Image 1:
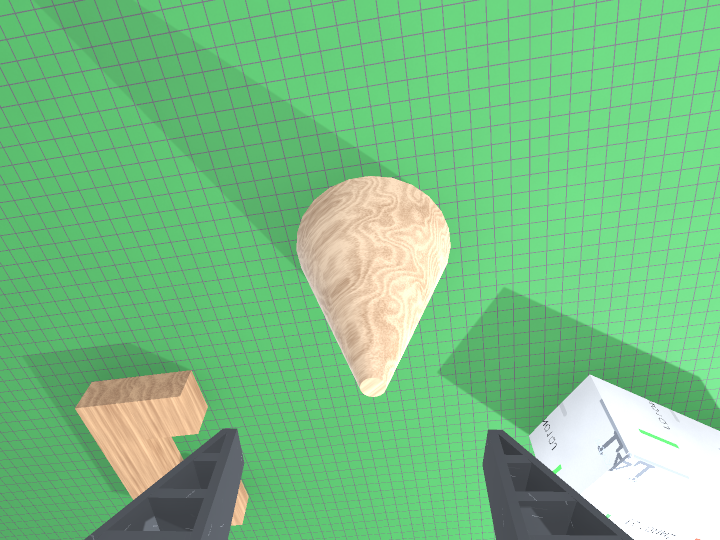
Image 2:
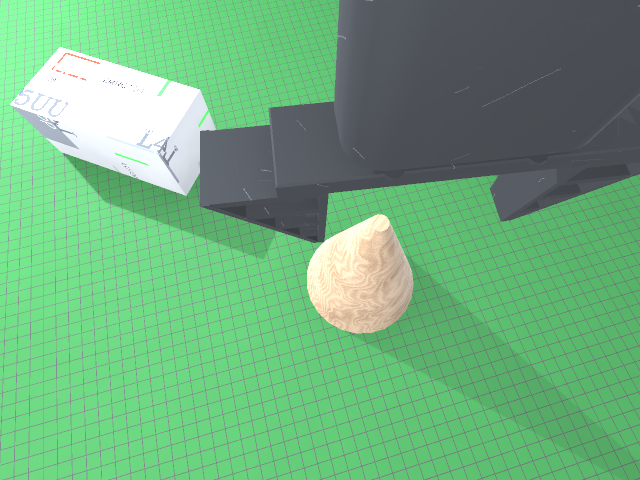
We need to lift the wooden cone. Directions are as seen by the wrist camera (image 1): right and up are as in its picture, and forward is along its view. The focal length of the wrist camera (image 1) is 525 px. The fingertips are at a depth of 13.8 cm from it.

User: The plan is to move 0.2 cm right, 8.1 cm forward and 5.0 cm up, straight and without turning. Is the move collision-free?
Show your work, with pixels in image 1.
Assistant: Path of the gripper's tip: [362, 446] to [366, 260]
Height above the table: 13.0 cm to 3.4 cm
After 7.9 cm, the body of the gripper hits the wooden cone at [383, 381].
Answer: No.

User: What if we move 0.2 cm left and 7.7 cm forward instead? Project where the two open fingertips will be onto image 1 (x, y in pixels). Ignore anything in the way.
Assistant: [278, 383] and [435, 383]

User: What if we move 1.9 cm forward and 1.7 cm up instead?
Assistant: [255, 367] and [469, 367]

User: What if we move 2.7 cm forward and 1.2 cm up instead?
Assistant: [260, 379] and [464, 379]

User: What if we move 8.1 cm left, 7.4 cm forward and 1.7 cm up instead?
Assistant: [81, 342] and [239, 342]
